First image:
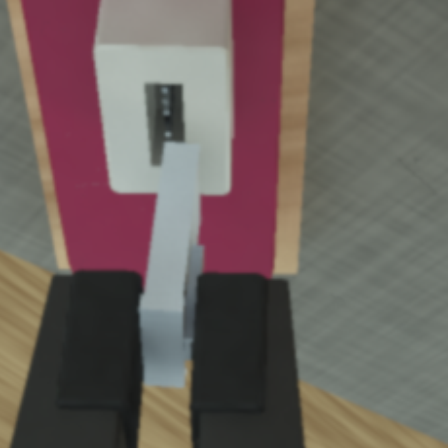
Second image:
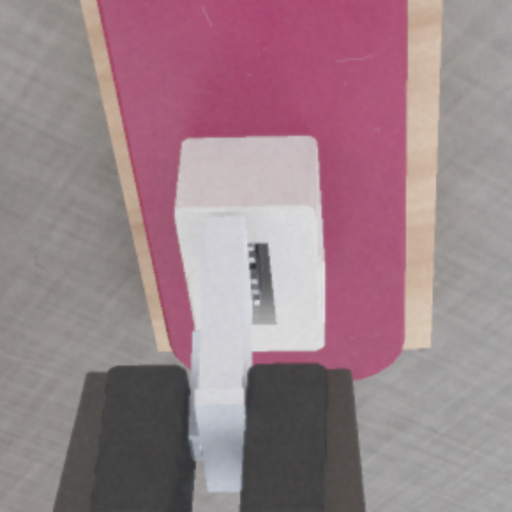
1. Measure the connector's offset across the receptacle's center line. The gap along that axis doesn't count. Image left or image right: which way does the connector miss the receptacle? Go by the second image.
Image left
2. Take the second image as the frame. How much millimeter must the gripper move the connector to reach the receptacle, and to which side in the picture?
3.1 mm to the right
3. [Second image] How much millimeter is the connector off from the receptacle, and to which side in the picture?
3.1 mm to the left
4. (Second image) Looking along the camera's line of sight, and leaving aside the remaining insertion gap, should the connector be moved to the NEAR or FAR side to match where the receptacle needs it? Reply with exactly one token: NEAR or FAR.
FAR
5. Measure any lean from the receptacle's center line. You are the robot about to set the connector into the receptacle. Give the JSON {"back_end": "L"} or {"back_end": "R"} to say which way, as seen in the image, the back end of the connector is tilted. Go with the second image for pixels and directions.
{"back_end": "R"}
